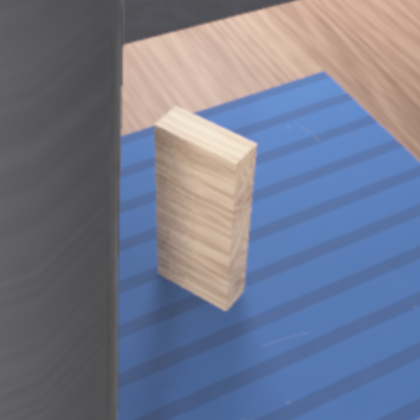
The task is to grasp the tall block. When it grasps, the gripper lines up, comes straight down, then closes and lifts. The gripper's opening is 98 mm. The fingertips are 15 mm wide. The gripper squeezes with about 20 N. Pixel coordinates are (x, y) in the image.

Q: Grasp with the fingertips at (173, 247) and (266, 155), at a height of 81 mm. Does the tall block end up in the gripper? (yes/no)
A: yes
